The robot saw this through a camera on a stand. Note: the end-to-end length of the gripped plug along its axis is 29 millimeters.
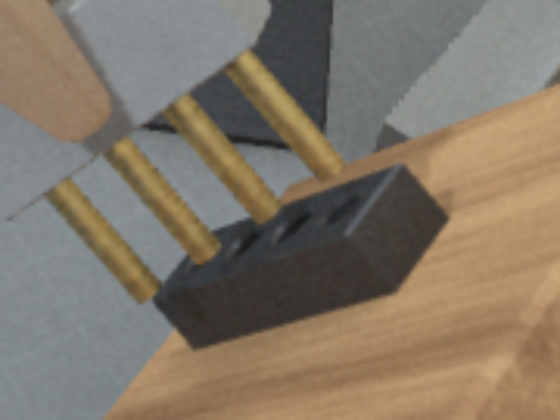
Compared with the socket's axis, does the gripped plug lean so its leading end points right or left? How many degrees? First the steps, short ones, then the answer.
Leading end at [239, 233]
20 mm back along its center line: [107, 81]
If it were straight, that would be at [107, 81]
The difference has a component of 0.0 px left
At about 10.24 px/mm, that's 0.0 / 10.24 = 0.0 mm
Its back end leans asin(0.0 / 20) = 0° that way
Final answer: 0 deg
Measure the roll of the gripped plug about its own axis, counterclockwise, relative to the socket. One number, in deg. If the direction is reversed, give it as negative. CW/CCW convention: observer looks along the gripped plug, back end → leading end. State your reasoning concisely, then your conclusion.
Across its leading end, its midline runs from [139, 300] to [343, 163]
Matched to the socket, that would run from [167, 259] to [318, 205]
So it's rolled about 30° counterclockwise
Final answer: 30
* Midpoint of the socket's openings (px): [268, 232]
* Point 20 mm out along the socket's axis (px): [140, 83]
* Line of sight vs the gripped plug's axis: 75 deg
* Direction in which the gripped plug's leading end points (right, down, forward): [0.65, 0.76, 0.08]
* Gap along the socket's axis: 2.9 mm
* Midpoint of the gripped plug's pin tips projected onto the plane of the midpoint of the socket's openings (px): [258, 255]
